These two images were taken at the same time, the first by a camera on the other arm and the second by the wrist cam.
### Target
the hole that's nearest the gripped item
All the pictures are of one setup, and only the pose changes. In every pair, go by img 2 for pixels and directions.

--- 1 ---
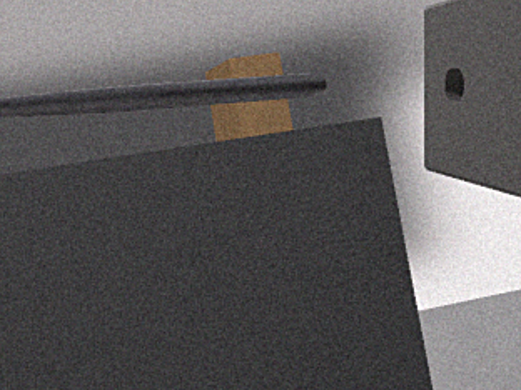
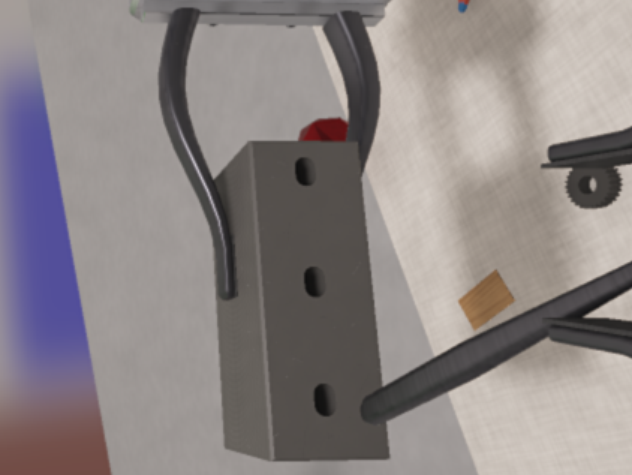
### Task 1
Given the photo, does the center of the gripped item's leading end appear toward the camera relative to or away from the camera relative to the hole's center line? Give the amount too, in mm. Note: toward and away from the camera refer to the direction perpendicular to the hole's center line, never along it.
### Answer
0.0 mm
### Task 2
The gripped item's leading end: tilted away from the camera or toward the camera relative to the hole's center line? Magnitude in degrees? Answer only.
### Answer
3 deg toward
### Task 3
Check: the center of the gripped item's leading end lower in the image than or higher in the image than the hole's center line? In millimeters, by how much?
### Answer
3.6 mm lower
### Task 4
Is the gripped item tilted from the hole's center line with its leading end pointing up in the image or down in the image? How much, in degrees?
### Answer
16 deg down
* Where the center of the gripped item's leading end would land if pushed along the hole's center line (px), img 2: (325, 411)

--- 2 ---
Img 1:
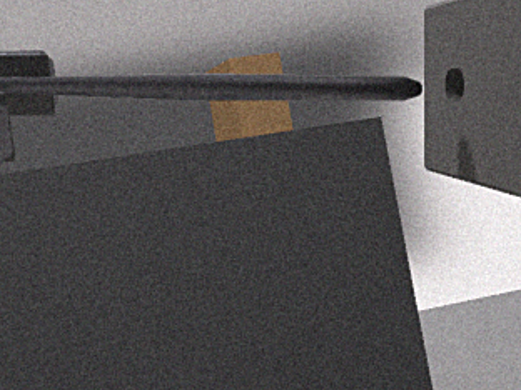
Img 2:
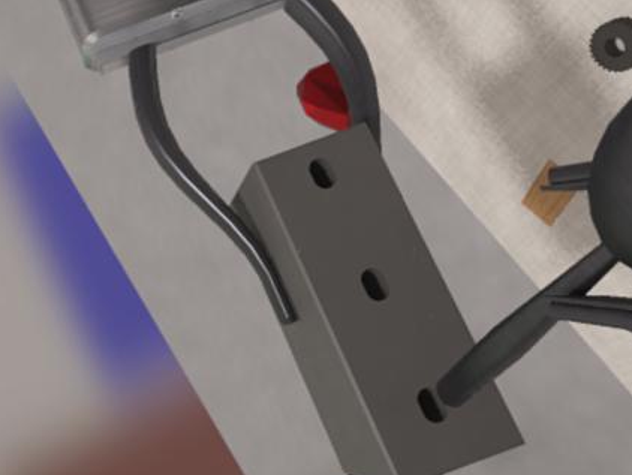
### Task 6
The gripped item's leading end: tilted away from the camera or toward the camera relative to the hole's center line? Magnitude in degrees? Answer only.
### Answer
6 deg away
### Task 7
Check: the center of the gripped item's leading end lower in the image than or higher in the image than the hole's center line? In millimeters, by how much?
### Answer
2.3 mm higher
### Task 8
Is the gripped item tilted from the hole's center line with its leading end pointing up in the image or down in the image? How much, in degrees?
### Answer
15 deg down
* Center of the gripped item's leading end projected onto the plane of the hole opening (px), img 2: (431, 397)

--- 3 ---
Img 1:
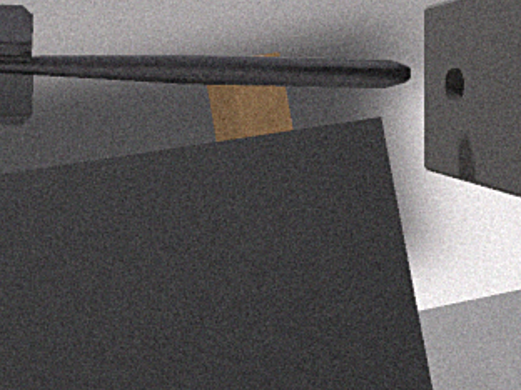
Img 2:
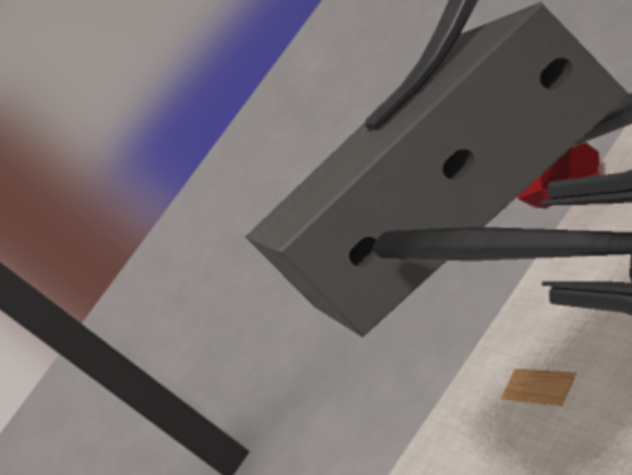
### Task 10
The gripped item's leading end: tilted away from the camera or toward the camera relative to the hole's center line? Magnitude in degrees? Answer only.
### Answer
2 deg toward
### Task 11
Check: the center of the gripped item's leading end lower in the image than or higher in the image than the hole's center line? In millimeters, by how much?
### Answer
3.3 mm higher
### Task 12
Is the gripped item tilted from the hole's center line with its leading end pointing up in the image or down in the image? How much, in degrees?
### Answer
6 deg down
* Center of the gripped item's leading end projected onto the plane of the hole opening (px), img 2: (366, 241)

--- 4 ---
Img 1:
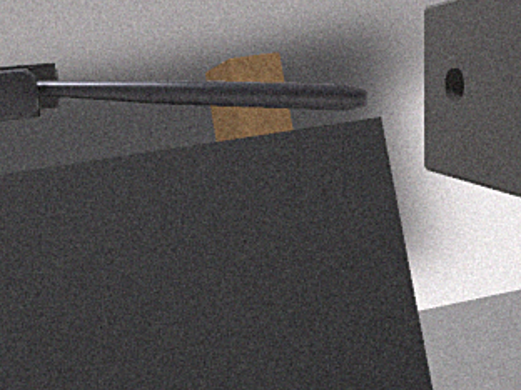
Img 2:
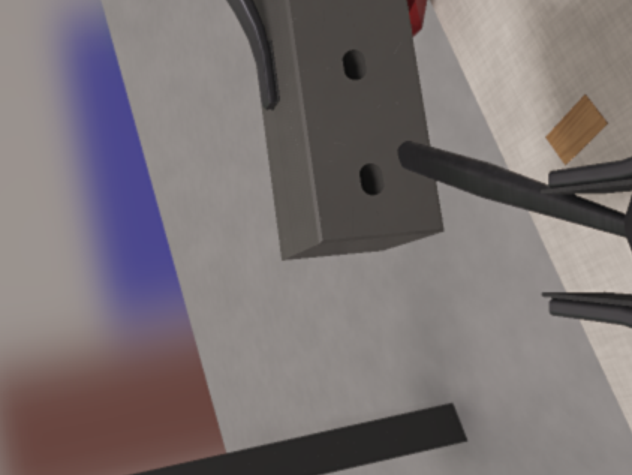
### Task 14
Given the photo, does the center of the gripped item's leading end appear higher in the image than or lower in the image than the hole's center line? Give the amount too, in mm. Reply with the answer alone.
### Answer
3.3 mm higher
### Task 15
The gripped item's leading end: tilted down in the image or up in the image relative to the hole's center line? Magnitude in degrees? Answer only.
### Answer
22 deg up
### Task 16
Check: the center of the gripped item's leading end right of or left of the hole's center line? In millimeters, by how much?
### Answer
2.4 mm right
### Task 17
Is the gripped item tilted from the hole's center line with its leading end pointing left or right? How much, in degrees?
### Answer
0 deg
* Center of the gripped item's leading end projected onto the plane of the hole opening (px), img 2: (378, 168)
